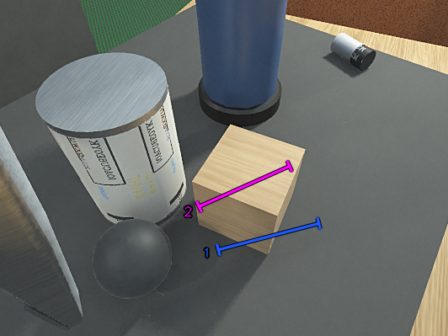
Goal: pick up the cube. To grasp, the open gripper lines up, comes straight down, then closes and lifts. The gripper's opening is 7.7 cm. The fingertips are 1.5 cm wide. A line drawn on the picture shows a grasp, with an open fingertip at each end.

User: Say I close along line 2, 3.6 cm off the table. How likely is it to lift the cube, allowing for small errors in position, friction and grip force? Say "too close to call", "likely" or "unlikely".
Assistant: unlikely
